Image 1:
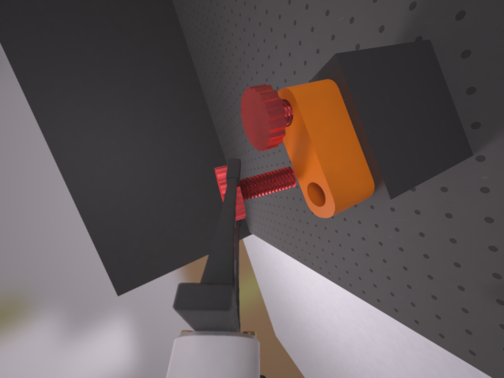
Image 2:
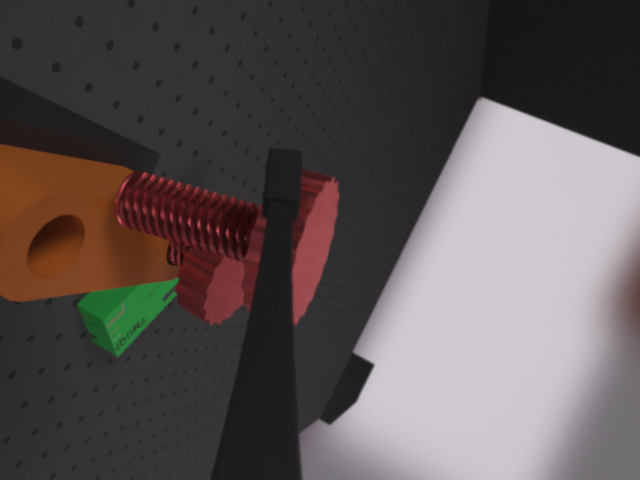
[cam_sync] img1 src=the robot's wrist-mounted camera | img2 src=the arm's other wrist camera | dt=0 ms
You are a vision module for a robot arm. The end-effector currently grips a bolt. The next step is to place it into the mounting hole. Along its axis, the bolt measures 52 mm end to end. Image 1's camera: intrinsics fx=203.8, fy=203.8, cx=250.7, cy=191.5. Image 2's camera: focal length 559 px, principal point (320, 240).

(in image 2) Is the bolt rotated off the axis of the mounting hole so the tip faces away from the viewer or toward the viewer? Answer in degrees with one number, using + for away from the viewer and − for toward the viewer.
-2

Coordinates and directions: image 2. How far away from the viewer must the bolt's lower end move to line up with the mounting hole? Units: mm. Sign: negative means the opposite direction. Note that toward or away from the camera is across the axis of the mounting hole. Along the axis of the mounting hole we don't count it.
-11.3

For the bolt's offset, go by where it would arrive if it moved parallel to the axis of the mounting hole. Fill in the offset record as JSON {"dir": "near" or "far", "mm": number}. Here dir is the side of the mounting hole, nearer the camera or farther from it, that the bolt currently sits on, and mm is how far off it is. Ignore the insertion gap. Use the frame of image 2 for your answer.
{"dir": "far", "mm": 11.3}

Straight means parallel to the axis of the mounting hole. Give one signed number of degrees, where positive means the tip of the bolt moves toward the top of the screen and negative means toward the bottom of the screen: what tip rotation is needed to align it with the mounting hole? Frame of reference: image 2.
11

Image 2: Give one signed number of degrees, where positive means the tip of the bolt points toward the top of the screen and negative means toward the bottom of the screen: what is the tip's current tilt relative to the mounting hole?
-11
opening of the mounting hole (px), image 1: (315, 194)
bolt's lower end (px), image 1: (292, 176)
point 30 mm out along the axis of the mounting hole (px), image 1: (278, 211)
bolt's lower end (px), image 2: (130, 198)
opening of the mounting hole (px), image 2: (57, 246)
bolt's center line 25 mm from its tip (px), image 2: (215, 223)
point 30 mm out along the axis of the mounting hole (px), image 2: (153, 302)
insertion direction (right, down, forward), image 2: [-0.86, -0.43, 0.27]
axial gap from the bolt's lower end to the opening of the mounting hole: 2.8 mm
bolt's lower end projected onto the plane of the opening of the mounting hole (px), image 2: (122, 194)
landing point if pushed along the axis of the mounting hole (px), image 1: (295, 175)
